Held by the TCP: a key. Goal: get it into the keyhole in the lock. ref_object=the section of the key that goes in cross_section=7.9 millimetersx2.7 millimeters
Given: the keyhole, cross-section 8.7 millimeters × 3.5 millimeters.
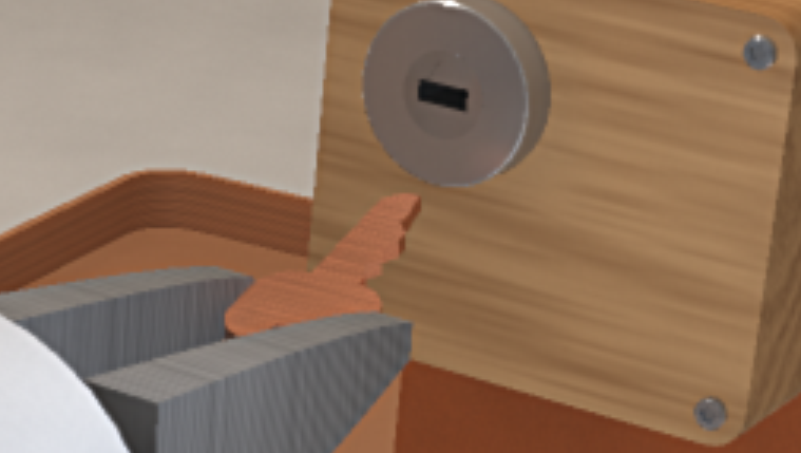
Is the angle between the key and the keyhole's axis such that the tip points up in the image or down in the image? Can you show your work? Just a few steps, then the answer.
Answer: Tip at (413, 201)
30 mm back along its center line: (327, 295)
If it were straight, that would be at (311, 248)
The difference has a component of 50.3 px down in the image
At about 6.93 px/mm, that's 50.3 / 6.93 = 7.3 mm
Its rear end leans asin(7.3 / 30) = 14° that way, so its tip points up in the image
Final answer: up
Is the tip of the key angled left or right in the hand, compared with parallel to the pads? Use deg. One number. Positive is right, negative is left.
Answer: -5
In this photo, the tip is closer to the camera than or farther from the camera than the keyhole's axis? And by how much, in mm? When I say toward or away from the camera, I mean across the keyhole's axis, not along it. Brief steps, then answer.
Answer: Tip at (413, 201), keyhole at (442, 95)
Gap along the axis ≈ 11.1 mm
Pushed straight in, it lands at (448, 186)
Its miss has a component of 30.0 px farther from the camera
Scale that way ≈ 5.53 px/mm
Offset = 30.0 / 5.53 = 5.4 mm
Final answer: 5.4 mm farther
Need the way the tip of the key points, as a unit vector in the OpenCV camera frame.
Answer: [0.44, -0.49, 0.76]
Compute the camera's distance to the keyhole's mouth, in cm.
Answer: 49.0 cm
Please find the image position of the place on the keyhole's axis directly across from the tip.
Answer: (407, 109)
